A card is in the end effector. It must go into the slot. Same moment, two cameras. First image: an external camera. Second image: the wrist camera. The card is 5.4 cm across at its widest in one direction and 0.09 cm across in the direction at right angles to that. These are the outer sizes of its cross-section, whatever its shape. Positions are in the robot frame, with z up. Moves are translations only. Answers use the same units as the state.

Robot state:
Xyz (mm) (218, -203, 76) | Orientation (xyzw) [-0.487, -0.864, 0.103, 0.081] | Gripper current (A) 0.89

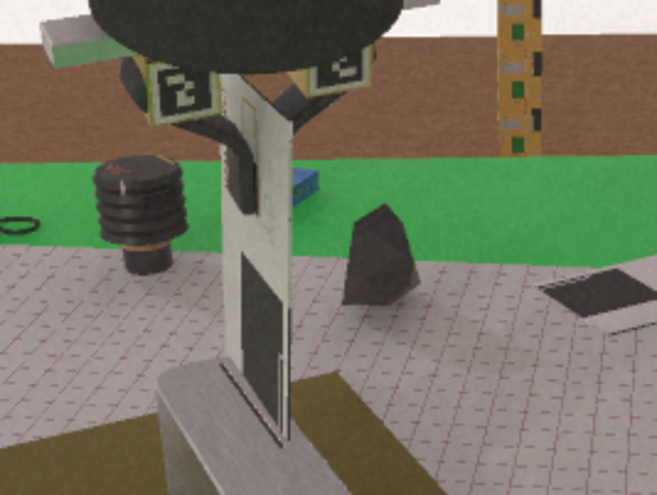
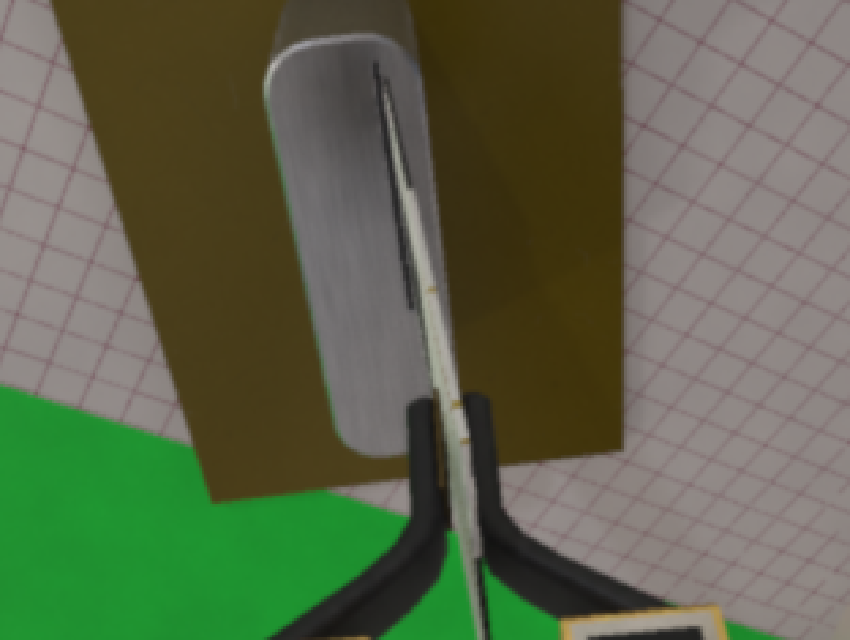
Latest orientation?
[-0.487, -0.864, 0.103, 0.081]
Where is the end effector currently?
(218, -203, 76)
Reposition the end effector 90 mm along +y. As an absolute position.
(218, -113, 76)
